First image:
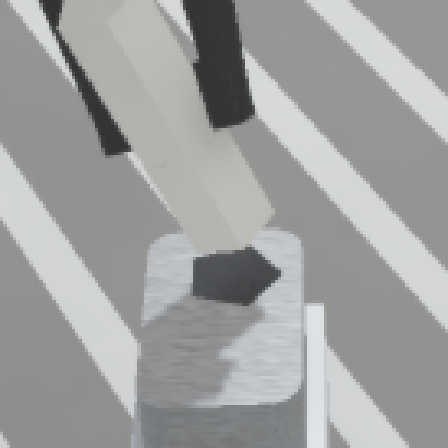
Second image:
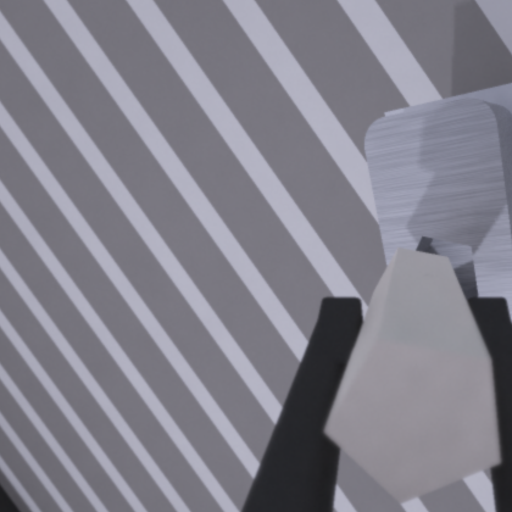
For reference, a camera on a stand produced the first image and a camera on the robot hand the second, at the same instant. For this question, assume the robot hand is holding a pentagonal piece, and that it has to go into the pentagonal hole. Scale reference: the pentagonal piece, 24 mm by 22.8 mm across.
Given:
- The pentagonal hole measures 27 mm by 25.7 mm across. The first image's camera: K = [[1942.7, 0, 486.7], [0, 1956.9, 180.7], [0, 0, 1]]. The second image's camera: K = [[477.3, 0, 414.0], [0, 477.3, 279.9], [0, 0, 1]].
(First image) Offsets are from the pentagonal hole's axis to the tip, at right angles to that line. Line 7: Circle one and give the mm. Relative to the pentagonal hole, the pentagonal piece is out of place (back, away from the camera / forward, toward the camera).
Forward, toward the camera, 2 mm
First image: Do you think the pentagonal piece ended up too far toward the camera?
Yes
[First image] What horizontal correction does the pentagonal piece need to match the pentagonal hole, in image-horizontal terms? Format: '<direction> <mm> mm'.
left 1 mm
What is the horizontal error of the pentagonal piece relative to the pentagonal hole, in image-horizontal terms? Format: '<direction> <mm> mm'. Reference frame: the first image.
right 1 mm
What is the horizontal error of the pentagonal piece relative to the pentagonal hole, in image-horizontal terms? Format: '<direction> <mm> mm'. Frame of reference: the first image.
right 1 mm
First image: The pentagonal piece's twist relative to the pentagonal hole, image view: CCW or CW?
CW
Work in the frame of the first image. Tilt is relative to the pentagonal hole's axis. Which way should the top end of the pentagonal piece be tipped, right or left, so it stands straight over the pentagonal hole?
It should be tipped right.
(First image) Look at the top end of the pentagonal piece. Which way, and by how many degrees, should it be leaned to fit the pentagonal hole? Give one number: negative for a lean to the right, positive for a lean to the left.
-21°
